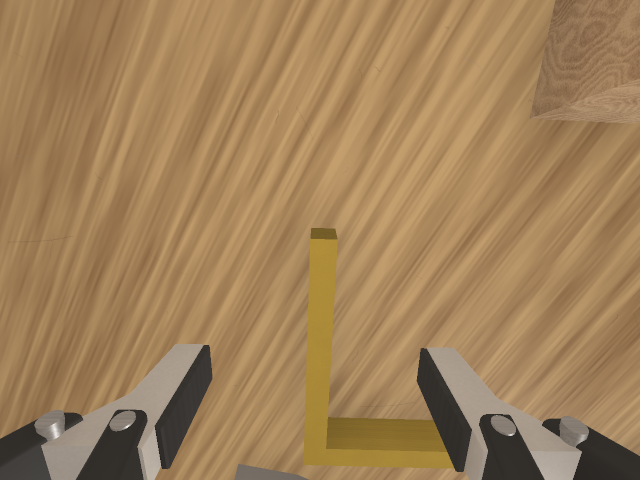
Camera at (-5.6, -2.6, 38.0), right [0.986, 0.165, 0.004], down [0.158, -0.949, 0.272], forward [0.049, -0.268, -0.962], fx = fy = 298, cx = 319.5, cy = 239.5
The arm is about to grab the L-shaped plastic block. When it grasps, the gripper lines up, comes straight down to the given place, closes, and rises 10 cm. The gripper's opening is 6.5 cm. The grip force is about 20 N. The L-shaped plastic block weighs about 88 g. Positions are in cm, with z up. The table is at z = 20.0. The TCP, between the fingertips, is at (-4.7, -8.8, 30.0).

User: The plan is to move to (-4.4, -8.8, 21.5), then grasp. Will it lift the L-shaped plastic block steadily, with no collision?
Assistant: Yes

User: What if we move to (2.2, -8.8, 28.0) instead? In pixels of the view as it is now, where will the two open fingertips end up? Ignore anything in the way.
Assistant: (408, 352) and (574, 355)

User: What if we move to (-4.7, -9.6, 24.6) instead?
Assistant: (248, 303) and (379, 305)

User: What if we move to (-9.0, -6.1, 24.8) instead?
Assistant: (158, 222) and (303, 224)

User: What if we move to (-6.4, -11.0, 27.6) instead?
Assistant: (187, 362) and (346, 364)

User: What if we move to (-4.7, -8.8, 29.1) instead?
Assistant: (220, 344) and (409, 346)

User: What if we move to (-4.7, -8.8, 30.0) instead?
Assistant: (212, 361) and (418, 364)
